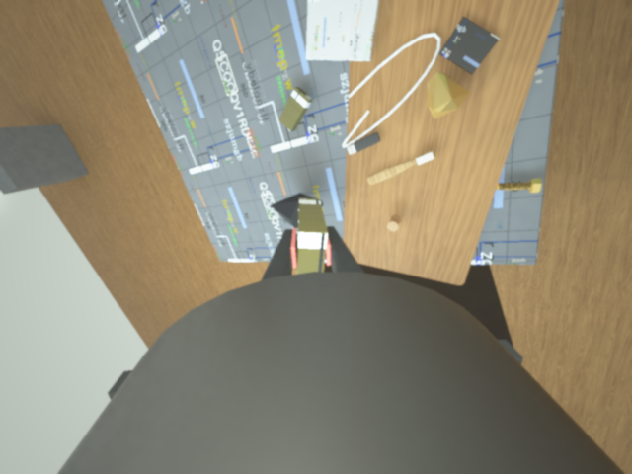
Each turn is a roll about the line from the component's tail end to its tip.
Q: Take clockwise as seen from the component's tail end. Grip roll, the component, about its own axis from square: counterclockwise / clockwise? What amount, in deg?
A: 7.1° clockwise

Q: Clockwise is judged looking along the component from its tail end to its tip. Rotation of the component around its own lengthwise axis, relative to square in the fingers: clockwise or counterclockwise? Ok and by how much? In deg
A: 7.1° clockwise
